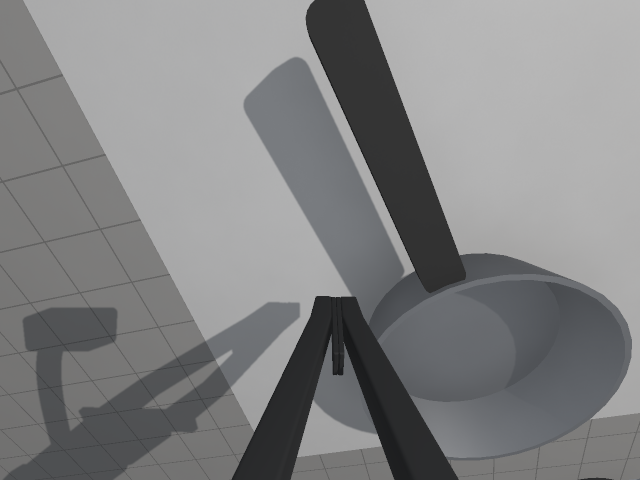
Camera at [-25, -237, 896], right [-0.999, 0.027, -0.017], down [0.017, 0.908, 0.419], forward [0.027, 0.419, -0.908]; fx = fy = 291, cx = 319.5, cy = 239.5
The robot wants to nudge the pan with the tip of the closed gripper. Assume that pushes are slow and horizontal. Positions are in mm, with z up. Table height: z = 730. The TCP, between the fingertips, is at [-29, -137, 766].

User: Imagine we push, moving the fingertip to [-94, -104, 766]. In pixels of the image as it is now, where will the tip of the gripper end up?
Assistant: [446, 349]

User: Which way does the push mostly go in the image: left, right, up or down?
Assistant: right

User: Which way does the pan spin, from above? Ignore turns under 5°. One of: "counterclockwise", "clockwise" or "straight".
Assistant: straight

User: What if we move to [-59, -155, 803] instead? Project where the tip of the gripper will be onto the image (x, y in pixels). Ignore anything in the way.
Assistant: [410, 325]

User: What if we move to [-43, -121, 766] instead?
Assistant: [360, 328]

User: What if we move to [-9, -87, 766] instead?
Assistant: [303, 371]

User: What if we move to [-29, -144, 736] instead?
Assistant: [333, 267]
